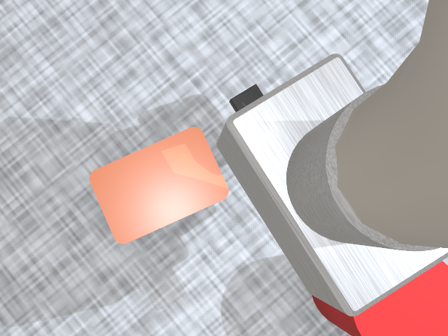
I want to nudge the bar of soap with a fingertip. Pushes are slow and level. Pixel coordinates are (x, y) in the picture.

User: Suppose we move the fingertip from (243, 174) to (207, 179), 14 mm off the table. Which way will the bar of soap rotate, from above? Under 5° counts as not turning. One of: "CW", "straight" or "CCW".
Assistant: straight
